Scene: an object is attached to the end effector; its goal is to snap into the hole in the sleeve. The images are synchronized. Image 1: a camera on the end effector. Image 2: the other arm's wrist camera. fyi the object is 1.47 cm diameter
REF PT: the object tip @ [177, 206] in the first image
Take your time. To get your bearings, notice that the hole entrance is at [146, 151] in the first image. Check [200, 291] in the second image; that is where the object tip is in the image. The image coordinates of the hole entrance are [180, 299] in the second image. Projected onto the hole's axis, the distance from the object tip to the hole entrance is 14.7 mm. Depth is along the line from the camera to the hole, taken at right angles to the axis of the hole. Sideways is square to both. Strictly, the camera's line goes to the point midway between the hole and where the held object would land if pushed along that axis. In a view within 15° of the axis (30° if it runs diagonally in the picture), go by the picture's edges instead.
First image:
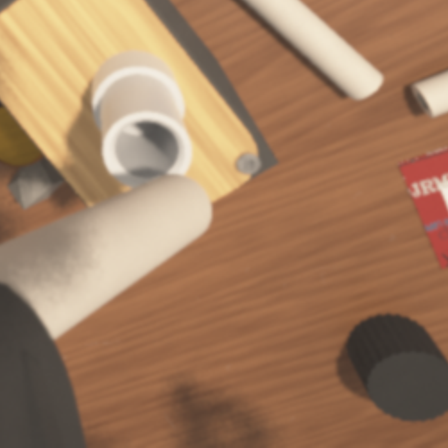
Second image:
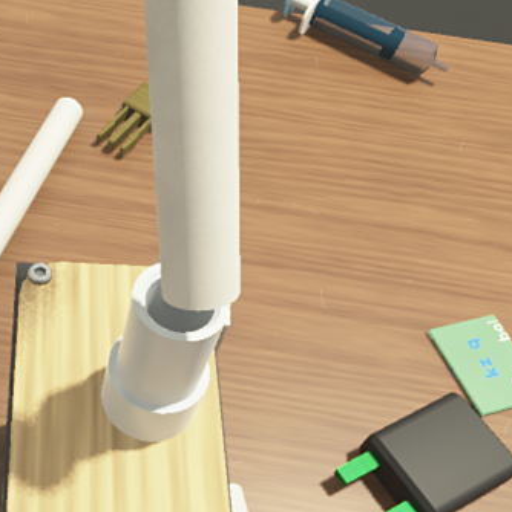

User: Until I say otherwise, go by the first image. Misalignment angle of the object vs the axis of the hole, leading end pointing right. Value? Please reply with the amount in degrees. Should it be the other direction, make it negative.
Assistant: +20

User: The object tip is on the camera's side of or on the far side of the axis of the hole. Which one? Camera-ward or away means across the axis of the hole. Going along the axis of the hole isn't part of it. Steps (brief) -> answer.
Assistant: The first image: leading end at [177, 206], hole at [146, 151]
The second image: leading end at [200, 291], hole at [180, 299]
Let g be the gap along the axis, d the offset away from the first image's camera, and s the offset to the right in the first image
s ≈ 3.9 mm
In the first image it looks 12.7 mm out along the axis: 0.42 g + 0.91 d - 0.02 s = 12.7
In the second image it looks 2.6 mm out along the axis: 0.59 g - 0.8 d - 0.09 s = 2.6
Solving: g = 14.8 mm, d = 7.2 mm
=> far side

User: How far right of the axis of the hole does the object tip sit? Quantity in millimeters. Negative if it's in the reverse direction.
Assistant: +3.9

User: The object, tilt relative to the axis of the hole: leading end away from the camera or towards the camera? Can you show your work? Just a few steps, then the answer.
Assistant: Leading end at [177, 206]
50 mm back along its center line: [82, 259]
If it were straight, that would be at [218, 364]
The difference has a component of 94.6 px towards the camera
At about 5.53 px/mm, that's 94.6 / 5.53 = 17.1 mm
Its back end leans asin(17.1 / 50) = 20° that way, so its leading end points away from the camera
=> away
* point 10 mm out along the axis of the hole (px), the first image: [150, 170]
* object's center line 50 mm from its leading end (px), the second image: [190, 19]
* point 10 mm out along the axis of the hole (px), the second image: [189, 271]
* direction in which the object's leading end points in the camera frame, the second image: [0.12, 0.87, 0.48]
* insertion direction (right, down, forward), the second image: [-0.05, 0.55, 0.83]
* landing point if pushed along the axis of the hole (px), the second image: [185, 332]
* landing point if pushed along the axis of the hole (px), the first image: [169, 176]

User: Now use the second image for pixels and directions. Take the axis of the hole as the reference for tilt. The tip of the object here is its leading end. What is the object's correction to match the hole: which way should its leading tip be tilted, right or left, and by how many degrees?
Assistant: Left, 18 degrees

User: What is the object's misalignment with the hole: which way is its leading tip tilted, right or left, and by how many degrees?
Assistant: Right, 18 degrees

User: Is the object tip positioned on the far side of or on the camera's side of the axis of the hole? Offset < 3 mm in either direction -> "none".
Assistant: camera's side
